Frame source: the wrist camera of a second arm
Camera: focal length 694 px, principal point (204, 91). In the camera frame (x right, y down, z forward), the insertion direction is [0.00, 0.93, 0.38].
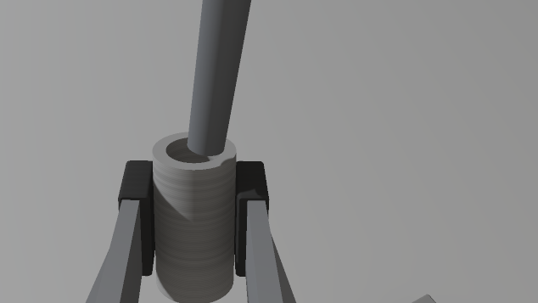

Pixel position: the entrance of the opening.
(194, 149)

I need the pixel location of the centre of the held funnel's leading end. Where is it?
(205, 146)

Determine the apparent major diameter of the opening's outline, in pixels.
57

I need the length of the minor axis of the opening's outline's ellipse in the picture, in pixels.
26

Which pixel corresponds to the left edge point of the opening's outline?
(165, 149)

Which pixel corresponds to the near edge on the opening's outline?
(194, 163)

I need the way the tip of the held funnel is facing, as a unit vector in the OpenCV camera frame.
[-0.12, 0.90, 0.42]

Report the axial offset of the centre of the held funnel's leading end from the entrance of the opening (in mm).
5.1

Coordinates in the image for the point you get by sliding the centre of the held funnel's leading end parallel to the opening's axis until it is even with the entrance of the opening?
(205, 166)

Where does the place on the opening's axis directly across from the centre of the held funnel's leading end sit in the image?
(194, 130)

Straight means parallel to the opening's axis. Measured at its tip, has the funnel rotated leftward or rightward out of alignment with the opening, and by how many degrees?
Leftward, 7°

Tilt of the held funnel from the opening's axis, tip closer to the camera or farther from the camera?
Farther

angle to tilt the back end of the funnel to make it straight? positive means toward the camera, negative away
-3°

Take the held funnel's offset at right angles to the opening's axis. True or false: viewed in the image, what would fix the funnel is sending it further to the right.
False

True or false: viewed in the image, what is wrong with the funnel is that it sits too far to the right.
True

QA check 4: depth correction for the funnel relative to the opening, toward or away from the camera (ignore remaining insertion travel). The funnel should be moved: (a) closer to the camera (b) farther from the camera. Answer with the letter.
b
